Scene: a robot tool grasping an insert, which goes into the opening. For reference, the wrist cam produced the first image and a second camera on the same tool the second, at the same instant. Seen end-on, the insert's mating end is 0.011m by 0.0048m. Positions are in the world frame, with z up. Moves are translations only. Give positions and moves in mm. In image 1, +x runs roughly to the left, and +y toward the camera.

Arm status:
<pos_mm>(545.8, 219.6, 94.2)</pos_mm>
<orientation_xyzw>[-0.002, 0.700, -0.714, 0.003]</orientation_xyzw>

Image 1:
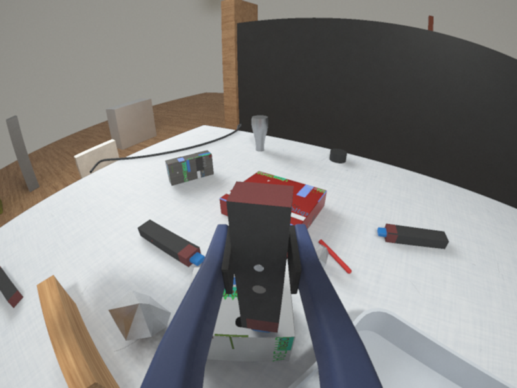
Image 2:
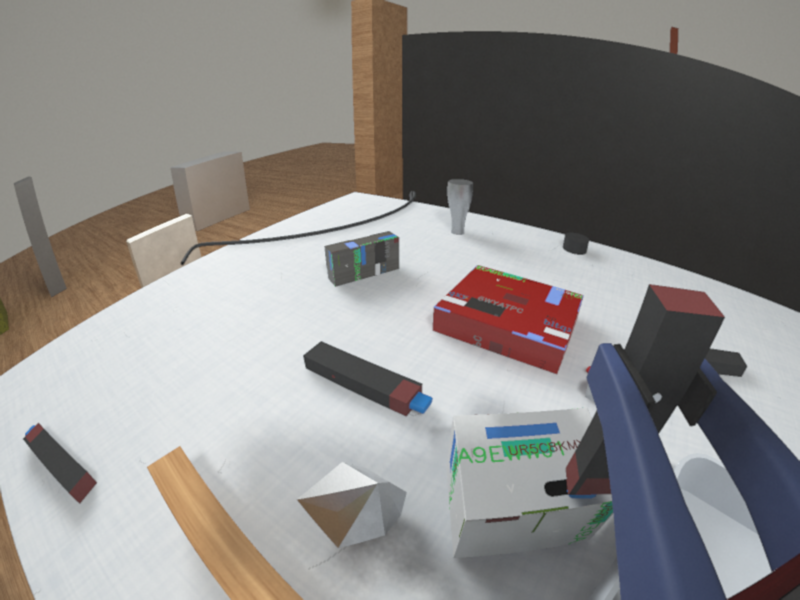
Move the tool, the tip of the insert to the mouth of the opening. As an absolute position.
(552.8, 216.1, 94.0)
